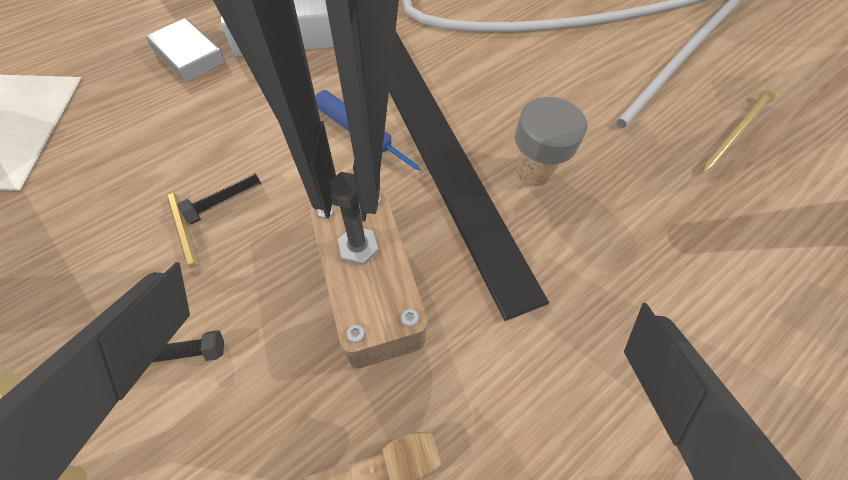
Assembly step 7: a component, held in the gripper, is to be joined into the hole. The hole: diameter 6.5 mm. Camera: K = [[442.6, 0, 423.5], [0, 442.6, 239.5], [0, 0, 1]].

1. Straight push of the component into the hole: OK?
Yes. It's lined up and straight, so push it straight in.
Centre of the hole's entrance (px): [357, 243]
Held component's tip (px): [357, 240]
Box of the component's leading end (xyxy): [348, 233, 365, 247]
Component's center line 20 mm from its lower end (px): [350, 210]
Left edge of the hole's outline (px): [348, 245]
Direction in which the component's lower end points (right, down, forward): [-0.03, 0.48, 0.88]
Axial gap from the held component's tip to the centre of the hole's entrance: 1.7 mm
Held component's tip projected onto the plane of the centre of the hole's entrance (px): [357, 243]
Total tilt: 0°
